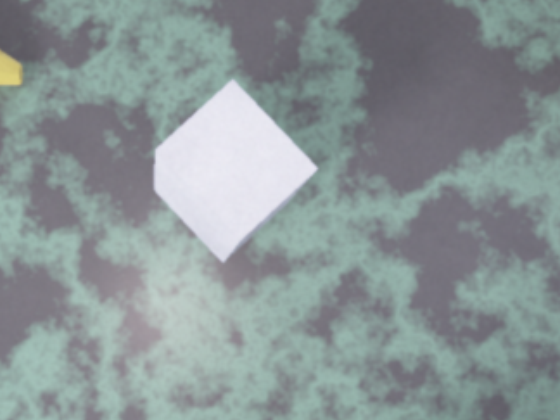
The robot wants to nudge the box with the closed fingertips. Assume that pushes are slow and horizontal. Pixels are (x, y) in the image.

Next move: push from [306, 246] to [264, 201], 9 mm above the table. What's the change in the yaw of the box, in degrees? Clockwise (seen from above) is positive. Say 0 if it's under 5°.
-17
